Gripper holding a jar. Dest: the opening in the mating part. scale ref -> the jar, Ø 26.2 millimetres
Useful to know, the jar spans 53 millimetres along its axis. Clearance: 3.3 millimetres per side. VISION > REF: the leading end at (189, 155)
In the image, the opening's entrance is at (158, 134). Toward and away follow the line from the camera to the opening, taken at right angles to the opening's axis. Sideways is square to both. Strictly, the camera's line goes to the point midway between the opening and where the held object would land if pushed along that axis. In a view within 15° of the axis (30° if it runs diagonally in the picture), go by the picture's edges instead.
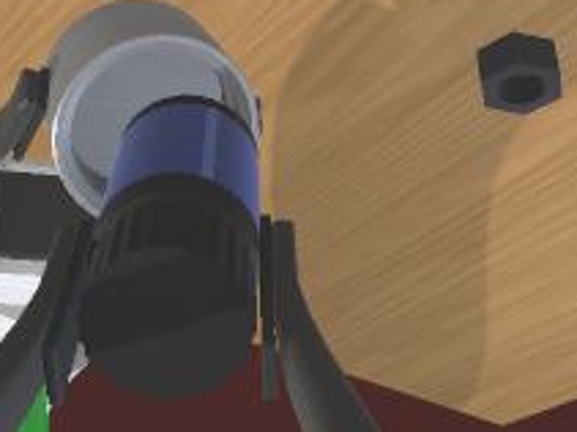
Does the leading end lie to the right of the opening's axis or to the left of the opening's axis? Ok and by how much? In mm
Right, 3.1 mm
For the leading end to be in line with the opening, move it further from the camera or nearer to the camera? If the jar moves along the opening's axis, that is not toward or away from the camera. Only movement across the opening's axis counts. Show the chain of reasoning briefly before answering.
Leading end at (189, 155), opening at (158, 134)
Gap along the axis ≈ 4.1 mm
Pushed straight in, it lands at (184, 147)
Its miss has a component of 23.6 px further from the camera
Scale that way ≈ 4.79 px/mm
Offset = 23.6 / 4.79 = 4.9 mm
Answer: Nearer
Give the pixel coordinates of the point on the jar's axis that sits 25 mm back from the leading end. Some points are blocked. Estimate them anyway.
(180, 222)
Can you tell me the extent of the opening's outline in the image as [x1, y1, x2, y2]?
[71, 51, 241, 214]
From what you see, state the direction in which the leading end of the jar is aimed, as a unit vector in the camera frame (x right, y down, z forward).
[0.01, -0.31, 0.95]
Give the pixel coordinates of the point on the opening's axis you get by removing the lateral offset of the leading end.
(162, 142)
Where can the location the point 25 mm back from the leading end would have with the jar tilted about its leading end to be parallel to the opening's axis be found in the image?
(222, 212)
